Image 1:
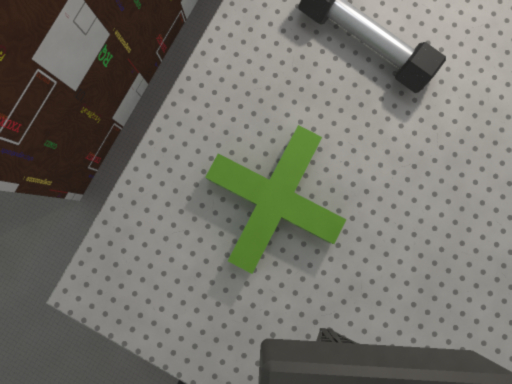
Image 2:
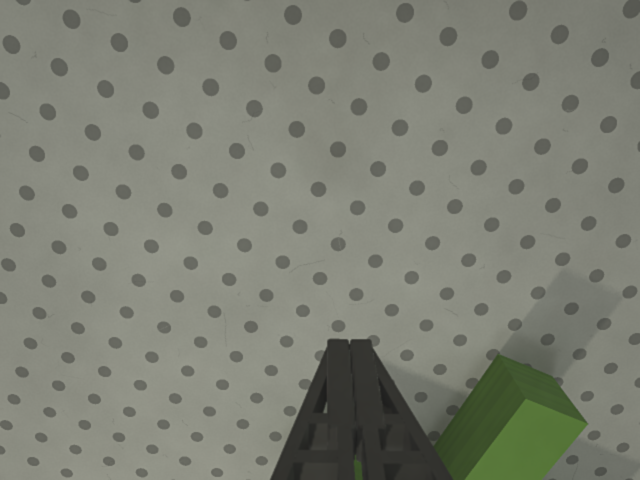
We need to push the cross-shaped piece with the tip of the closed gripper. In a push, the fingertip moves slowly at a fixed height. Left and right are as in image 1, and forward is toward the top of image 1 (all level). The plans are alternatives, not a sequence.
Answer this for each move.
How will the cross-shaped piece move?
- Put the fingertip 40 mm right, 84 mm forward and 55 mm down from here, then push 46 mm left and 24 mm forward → It slides along with almost no turn.
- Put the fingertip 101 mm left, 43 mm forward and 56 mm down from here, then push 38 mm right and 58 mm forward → It slides along with almost no turn.
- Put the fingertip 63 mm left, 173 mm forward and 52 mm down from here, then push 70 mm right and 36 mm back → It slides, and turns clockwise by about 40° (seen from above).
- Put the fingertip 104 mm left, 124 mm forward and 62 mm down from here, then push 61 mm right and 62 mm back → It slides, and turns counterclockwise by about 35° (seen from above).
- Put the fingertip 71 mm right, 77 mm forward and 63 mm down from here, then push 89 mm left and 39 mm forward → It slides along with almost no turn.
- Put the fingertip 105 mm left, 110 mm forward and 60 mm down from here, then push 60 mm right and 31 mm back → It slides, and turns counterclockwise by about 30° (seen from above).
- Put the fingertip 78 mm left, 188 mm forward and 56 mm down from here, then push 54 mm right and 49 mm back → It slides, and turns clockwise by about 25° (seen from above).
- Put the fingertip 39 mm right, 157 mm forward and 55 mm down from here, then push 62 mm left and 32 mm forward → It slides, and turns counterclockwise by about 20° (seen from above).
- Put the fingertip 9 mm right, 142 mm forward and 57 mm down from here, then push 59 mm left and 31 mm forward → It slides, and turns counterclockwise by about 35° (seen from above).
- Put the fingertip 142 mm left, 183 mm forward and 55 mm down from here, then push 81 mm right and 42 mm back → It slides along with almost no turn.
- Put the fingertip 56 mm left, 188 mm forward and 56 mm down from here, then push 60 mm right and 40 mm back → It slides, and turns clockwise by about 35° (seen from above).
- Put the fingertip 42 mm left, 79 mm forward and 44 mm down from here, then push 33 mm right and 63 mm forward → It slides, and turns counterclockwise by about 30° (seen from above).
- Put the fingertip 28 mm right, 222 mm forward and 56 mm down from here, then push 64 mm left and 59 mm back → It slides, and turns counterclockwise by about 15° (seen from above).
